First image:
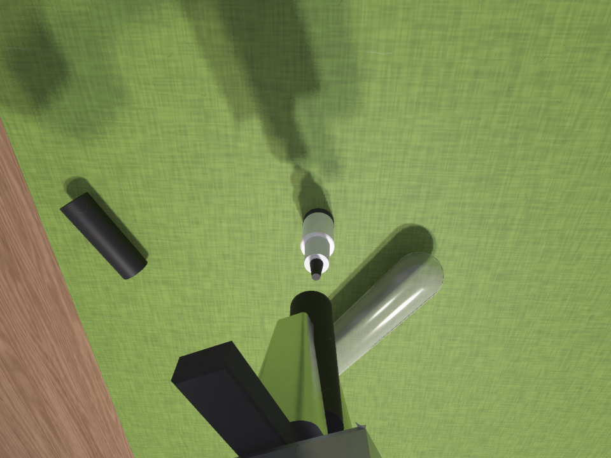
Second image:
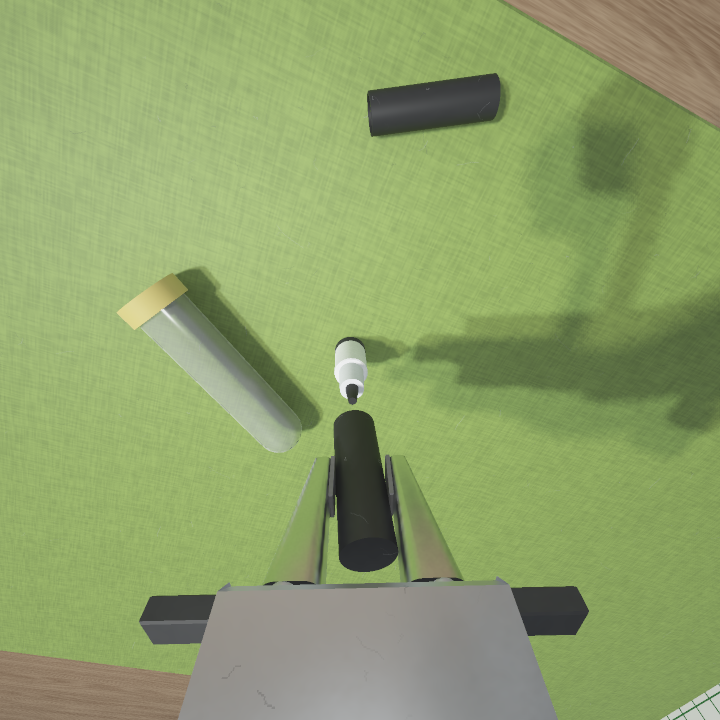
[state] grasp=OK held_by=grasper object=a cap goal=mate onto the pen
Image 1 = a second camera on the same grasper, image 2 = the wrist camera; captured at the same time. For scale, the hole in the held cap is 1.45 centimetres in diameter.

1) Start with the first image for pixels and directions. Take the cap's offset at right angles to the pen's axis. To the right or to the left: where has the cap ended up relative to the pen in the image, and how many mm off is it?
To the left, 1.4 mm
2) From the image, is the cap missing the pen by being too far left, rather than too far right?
Yes
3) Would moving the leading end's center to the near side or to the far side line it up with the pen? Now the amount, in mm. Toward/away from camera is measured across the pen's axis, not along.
Near side, 0.6 mm
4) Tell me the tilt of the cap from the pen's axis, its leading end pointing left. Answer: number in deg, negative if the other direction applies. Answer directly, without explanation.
+3
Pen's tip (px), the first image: (316, 277)
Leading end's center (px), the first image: (311, 307)
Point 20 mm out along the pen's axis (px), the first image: (314, 307)
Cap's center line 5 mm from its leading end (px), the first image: (311, 315)
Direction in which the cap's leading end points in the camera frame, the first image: [0.00, -0.42, 0.91]
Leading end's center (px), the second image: (353, 425)
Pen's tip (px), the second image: (352, 401)
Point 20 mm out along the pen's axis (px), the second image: (353, 429)
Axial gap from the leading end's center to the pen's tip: 19.7 mm
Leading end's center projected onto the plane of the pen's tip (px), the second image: (352, 398)
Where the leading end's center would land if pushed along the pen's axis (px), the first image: (312, 277)
